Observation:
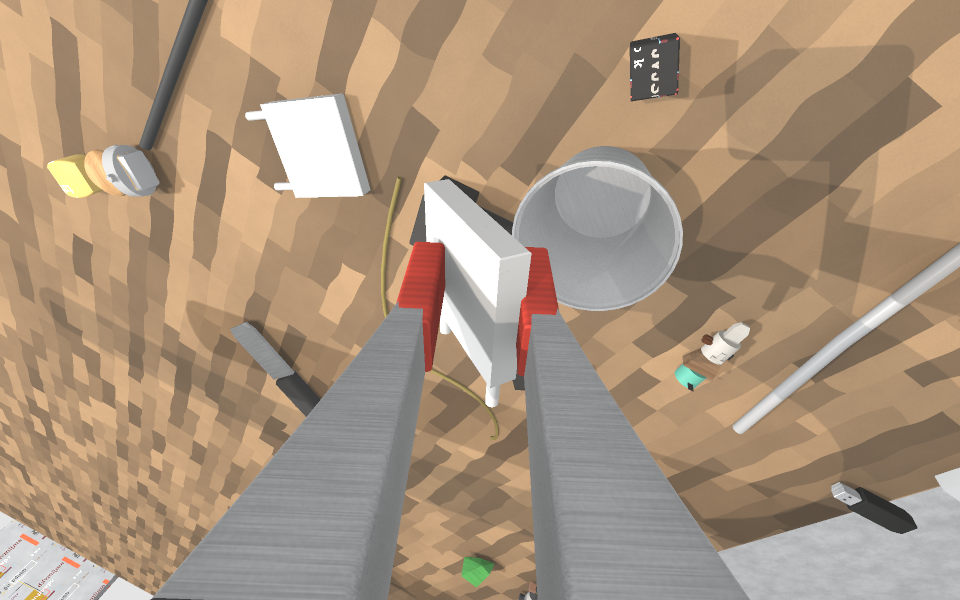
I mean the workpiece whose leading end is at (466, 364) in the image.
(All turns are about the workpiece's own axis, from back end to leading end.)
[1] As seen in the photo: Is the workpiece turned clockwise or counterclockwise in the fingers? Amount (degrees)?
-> Counterclockwise, 28°
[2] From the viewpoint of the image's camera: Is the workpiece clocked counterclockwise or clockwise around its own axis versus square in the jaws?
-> Counterclockwise
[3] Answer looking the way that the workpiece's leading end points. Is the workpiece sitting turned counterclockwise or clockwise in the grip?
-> Counterclockwise
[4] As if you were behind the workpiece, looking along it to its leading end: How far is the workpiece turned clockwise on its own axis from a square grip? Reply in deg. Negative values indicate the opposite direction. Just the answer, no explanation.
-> -28
